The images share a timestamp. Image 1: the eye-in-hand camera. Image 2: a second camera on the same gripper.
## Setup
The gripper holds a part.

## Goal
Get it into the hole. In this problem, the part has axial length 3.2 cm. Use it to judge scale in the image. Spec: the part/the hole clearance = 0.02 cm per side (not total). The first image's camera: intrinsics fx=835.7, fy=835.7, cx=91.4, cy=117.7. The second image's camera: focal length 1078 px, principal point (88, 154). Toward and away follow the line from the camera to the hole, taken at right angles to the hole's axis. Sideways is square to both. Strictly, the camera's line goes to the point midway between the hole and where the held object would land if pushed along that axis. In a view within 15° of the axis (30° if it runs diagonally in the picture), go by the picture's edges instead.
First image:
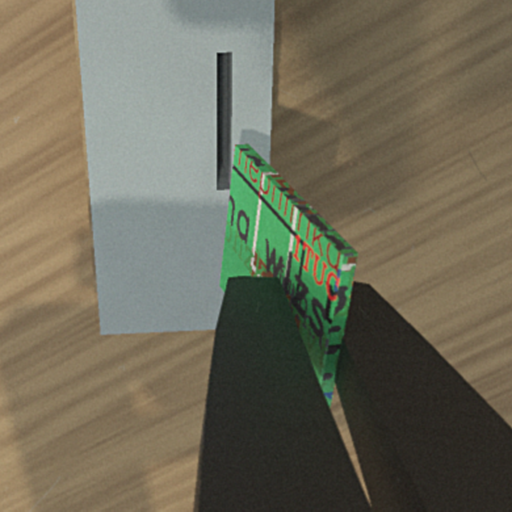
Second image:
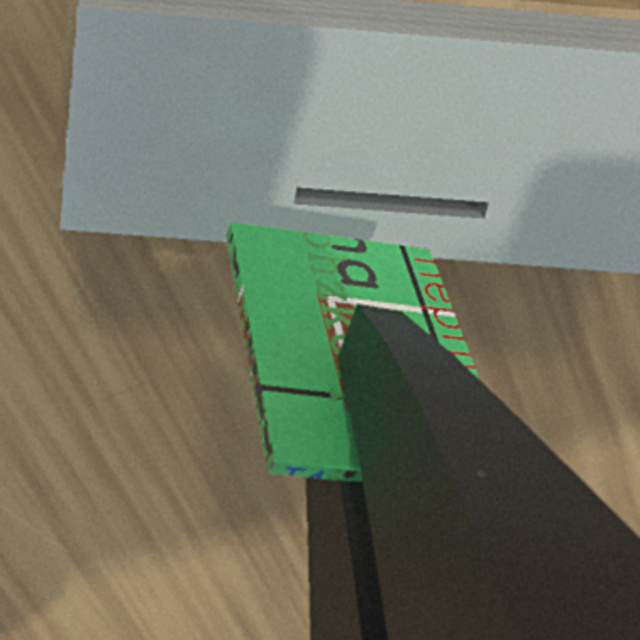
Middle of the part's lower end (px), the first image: (233, 216)
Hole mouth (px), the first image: (224, 123)
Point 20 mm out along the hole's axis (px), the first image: (244, 187)
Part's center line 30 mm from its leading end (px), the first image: (326, 333)
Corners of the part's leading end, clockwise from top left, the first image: (234, 144), (248, 143), (231, 283), (218, 284)
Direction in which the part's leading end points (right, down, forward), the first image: [-0.22, -0.36, 0.91]
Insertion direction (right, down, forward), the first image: [0.01, -0.43, 0.90]
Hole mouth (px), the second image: (391, 203)
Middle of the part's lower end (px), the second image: (328, 240)
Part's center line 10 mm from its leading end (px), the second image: (346, 304)
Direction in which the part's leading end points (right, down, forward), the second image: [-0.02, -0.63, 0.78]
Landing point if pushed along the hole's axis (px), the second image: (310, 195)
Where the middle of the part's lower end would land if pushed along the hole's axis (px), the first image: (223, 179)
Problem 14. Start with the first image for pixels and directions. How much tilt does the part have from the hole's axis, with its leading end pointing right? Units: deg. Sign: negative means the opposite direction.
-14
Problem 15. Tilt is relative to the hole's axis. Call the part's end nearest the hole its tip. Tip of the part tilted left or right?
Left
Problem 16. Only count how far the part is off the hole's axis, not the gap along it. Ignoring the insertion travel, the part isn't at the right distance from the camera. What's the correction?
Bring it closer to the camera.
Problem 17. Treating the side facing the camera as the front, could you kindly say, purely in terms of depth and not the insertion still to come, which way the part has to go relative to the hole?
Toward the front
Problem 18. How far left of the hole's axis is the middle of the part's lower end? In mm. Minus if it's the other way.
2.6
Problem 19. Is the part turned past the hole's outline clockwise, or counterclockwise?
clockwise
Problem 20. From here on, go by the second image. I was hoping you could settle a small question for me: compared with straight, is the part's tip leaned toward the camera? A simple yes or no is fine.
Yes
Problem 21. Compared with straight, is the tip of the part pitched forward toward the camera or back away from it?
The tip is pitched forward toward the camera.
